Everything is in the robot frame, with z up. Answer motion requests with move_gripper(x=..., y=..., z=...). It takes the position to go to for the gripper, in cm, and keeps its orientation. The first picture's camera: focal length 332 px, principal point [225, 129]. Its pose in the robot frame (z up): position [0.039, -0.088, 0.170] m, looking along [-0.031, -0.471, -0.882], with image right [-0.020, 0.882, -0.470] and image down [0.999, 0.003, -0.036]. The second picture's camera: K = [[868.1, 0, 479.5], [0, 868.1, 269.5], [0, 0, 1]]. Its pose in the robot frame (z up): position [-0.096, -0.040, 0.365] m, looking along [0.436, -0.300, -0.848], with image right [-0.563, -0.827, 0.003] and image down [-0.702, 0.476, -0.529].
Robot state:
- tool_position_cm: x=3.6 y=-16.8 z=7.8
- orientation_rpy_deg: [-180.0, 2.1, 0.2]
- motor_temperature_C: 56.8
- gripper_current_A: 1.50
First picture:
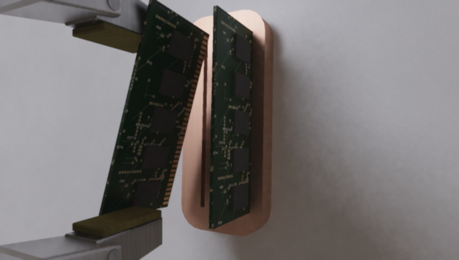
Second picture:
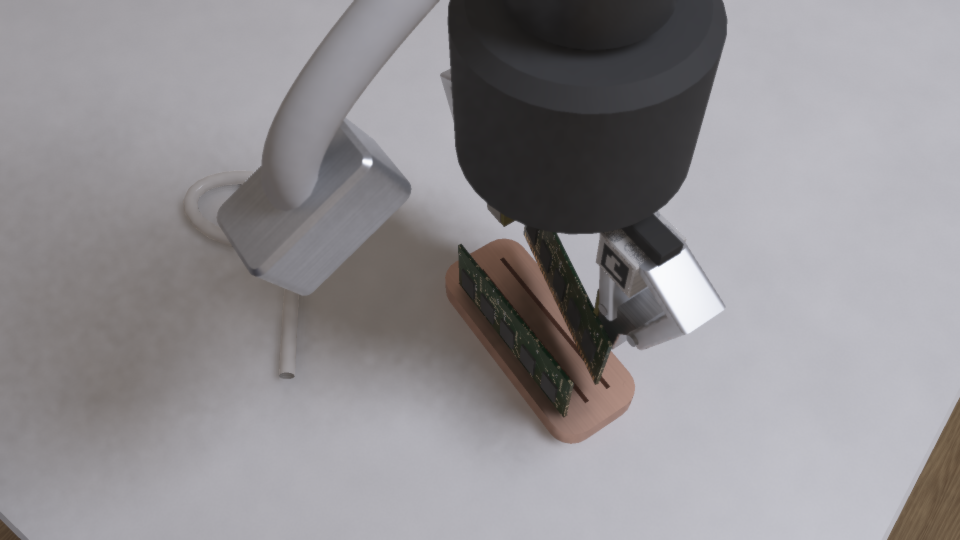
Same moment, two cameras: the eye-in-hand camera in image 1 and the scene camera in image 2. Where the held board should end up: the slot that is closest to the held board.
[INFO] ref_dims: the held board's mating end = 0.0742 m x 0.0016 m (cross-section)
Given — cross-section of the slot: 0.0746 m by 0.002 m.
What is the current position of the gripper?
x=3.6 y=-16.8 z=7.8
